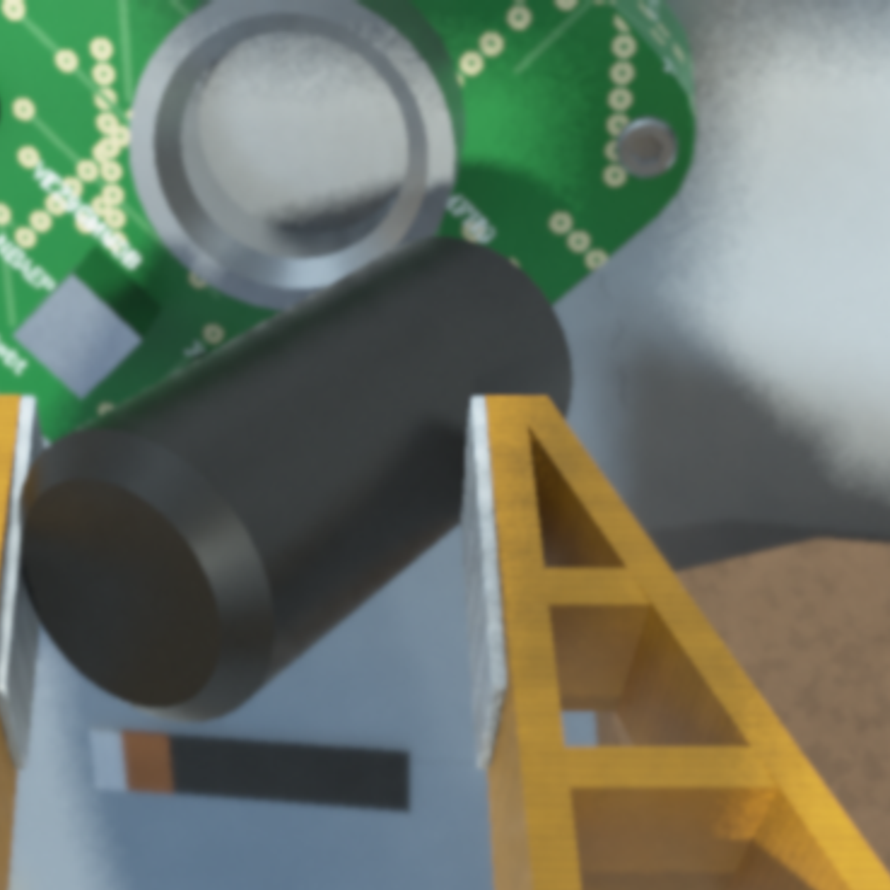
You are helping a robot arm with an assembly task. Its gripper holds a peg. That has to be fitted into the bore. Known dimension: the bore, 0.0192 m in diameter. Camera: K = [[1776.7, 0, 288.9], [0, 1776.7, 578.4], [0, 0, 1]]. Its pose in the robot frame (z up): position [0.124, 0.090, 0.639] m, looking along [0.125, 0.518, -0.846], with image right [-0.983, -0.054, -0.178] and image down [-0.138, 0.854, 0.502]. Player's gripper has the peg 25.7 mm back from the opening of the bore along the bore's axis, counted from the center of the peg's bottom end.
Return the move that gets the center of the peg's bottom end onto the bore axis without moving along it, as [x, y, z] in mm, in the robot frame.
[17.7, -4.1, 0.0]

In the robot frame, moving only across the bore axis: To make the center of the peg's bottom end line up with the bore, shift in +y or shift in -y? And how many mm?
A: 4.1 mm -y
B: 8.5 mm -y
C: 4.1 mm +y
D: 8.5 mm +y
A

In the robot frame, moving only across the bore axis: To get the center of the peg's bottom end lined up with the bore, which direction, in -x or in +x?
+x

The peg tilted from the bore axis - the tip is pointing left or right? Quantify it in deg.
right, 21.8°

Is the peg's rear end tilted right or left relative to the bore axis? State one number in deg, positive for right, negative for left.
-21.8

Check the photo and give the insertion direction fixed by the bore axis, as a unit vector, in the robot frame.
[0.00, 0.00, -1.00]
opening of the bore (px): (289, 156)
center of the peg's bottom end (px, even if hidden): (469, 351)
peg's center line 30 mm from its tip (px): (222, 523)
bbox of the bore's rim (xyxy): [176, 38, 404, 266]
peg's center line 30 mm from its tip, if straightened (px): (419, 563)
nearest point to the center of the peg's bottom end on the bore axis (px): (223, 266)
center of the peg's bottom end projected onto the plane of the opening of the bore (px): (498, 228)
